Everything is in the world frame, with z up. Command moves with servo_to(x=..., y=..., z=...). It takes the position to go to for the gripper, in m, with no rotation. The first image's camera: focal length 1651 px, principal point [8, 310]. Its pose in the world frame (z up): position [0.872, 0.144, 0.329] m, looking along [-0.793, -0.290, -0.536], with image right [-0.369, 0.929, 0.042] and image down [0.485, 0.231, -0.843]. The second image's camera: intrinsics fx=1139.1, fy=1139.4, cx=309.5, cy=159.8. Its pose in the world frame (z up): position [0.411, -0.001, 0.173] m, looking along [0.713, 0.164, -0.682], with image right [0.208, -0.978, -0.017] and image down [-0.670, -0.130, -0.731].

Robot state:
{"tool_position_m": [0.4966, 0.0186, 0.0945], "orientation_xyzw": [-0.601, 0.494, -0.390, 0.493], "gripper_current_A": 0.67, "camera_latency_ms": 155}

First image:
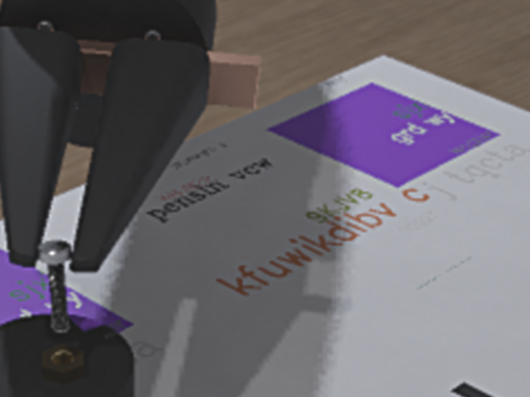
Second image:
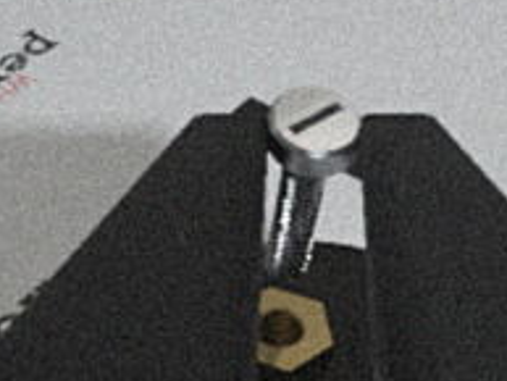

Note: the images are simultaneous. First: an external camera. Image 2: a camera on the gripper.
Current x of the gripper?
0.4966 m
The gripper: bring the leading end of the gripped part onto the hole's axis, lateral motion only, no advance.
servo_to(x=0.4964, y=0.0187, z=0.0945)
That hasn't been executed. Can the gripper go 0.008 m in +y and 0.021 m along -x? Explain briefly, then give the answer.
Now at [0.4966, 0.0186, 0.0945]
Move by [-0.0210, 0.0080, 0.0000]
x: 0.4966 - 0.0210 = 0.4756
y: 0.0186 + 0.0080 = 0.0266
z: 0.0945 + 0.0000 = 0.0945
=> servo_to(x=0.4756, y=0.0266, z=0.0945)
